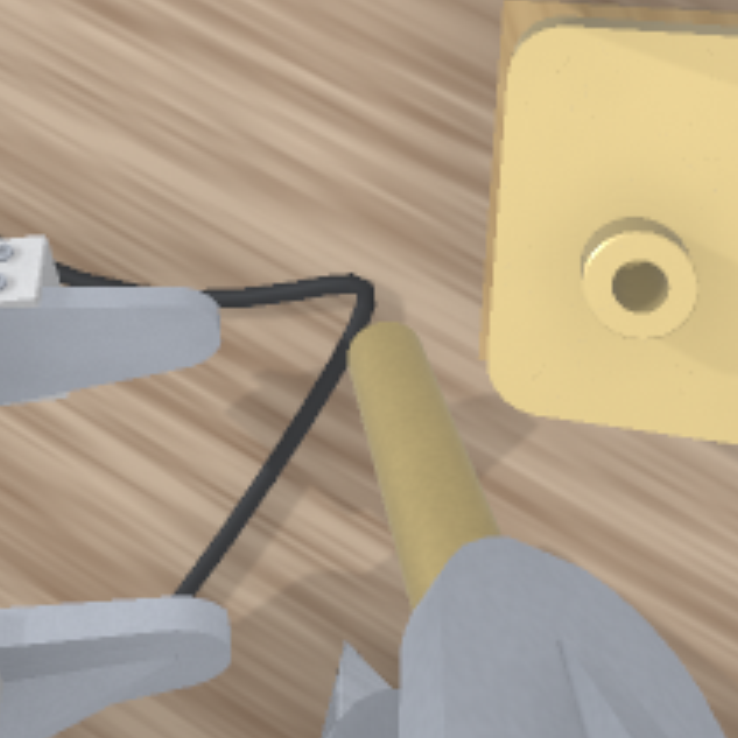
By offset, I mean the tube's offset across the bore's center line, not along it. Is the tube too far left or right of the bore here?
left

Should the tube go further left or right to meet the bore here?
right

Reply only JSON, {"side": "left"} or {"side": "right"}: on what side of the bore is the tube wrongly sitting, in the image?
{"side": "left"}

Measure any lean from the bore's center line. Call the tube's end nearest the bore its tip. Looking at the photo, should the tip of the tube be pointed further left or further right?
It should be pointed further right.

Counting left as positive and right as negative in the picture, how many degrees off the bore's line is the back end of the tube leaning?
-19°

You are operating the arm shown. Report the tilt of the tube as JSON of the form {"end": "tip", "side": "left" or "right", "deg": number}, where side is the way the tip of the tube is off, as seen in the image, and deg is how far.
{"end": "tip", "side": "left", "deg": 19}

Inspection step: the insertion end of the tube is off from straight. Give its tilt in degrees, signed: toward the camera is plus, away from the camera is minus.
6°

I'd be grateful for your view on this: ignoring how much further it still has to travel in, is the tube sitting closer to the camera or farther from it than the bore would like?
closer

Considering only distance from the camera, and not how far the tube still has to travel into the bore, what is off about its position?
It is too close to the camera

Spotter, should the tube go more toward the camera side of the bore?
No
